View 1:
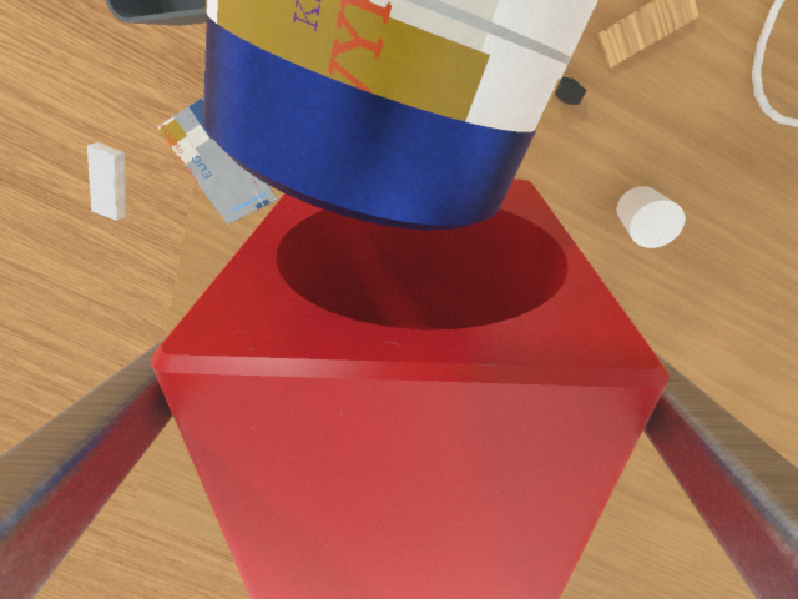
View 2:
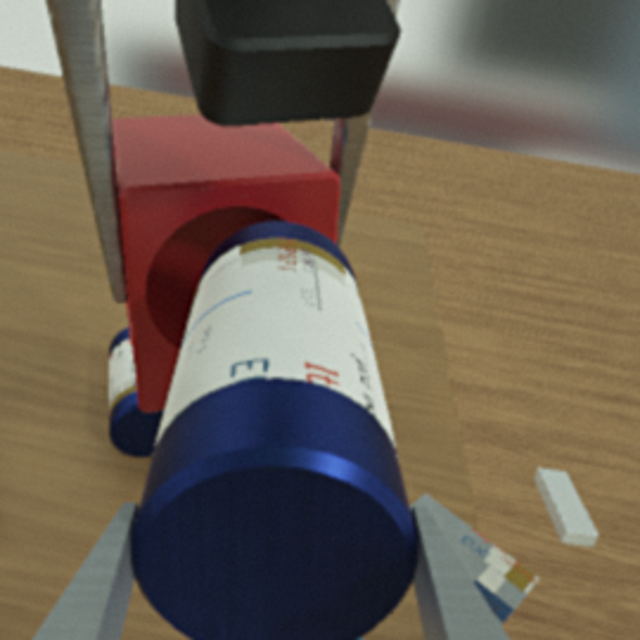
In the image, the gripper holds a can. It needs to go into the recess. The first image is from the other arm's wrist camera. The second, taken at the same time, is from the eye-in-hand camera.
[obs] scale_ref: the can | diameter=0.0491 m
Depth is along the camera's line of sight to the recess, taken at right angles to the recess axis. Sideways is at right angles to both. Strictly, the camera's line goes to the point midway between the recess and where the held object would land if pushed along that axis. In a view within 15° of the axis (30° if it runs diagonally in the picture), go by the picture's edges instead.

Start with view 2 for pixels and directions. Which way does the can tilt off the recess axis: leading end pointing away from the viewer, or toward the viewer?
away
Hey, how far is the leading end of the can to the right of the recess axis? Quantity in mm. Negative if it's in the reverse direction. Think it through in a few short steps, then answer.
Leading end at [278, 291], recess at [232, 286]
Gap along the axis ≈ 18.1 mm
Pushed straight in, it lands at [263, 266]
Its miss has a component of 36.8 px to the right
Scale that way ≈ 2.95 px/mm
Offset = 36.8 / 2.95 = 12.5 mm
Final answer: 12.5
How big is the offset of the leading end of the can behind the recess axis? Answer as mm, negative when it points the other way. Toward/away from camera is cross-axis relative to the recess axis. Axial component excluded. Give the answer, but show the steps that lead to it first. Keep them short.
View 2: leading end at [278, 291], recess at [232, 286]
View 1: leading end at [362, 162], recess at [421, 243]
Let g be the gap along the axis, d the offset away from view 2's camera, and s the offset to the right in view 2
s ≈ 12.5 mm
In view 2 it looks 7.4 mm out along the axis: 0.51 g + 0.86 d - 0.05 s = 7.4
In view 1 it looks 13.4 mm out along the axis: 0.9 g + 0.4 d - 0.18 s = 13.4
Solving: g = 18.0 mm, d = -1.3 mm
Final answer: -1.3
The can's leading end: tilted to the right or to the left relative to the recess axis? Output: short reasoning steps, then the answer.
Leading end at [278, 291]
50 mm back along its center line: [276, 387]
If it were straight, that would be at [333, 387]
The difference has a component of 50.8 px to the left
At about 4.11 px/mm, that's 50.8 / 4.11 = 12.4 mm
Its tail end leans asin(12.4 / 50) = 14° that way, so its leading end points to the right
Final answer: right
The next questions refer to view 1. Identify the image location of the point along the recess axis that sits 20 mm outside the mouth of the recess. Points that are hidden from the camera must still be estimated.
[426, 144]
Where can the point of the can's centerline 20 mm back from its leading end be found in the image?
[396, 30]
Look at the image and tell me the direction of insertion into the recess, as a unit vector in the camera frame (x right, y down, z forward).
[-0.03, 0.84, 0.54]
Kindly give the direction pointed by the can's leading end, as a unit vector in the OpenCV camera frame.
[-0.30, 0.78, 0.54]
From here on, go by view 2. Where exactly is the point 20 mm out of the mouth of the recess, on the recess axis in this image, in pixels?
[246, 316]
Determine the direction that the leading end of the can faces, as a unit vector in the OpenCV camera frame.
[0.00, -0.38, 0.92]
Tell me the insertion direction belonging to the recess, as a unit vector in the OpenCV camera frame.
[-0.28, -0.39, 0.87]
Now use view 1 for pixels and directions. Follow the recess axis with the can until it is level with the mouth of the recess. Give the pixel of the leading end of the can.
[366, 256]
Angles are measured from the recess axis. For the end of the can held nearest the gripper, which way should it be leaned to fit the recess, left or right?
left
